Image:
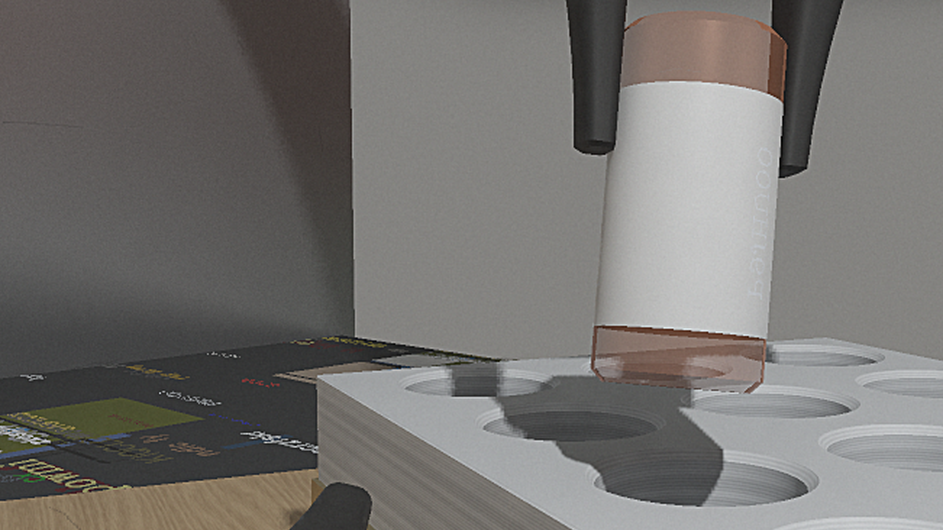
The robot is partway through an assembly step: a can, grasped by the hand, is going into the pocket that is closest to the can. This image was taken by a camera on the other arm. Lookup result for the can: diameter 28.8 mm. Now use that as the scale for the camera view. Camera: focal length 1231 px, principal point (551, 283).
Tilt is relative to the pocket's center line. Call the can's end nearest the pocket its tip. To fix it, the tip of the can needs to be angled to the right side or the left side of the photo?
It needs to be angled to the right side.
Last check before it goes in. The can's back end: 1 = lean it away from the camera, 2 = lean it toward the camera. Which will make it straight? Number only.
2
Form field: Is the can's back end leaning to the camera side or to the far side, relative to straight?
The back end leans 10° to the far side.
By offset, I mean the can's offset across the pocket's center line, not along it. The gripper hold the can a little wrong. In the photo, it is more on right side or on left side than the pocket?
Left side
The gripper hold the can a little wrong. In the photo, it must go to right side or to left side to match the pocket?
Right side
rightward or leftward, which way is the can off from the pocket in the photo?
leftward
